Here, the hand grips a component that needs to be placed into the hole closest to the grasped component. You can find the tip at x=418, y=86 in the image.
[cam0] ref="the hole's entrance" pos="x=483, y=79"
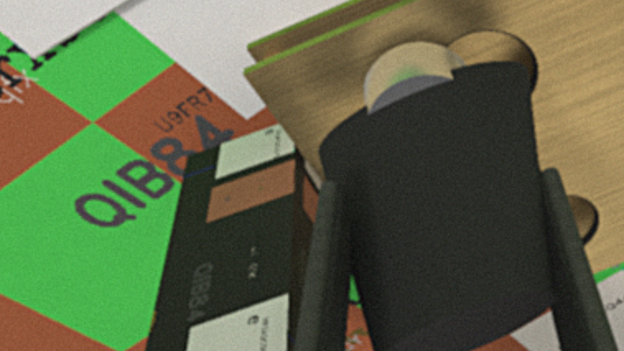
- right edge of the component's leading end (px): x=467, y=73
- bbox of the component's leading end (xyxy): [366, 42, 468, 126]
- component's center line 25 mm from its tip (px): x=433, y=165
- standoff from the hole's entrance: 2.4 mm
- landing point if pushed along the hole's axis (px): x=416, y=79
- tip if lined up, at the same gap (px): x=485, y=85
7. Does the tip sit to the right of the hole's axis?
no
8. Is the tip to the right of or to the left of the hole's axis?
left
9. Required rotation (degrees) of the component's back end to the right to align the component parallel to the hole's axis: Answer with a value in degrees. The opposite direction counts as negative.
0
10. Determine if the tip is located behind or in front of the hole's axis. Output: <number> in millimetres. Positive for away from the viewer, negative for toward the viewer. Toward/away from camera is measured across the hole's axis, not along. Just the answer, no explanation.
-4.1
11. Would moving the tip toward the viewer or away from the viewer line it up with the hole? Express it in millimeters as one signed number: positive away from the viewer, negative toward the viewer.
4.1
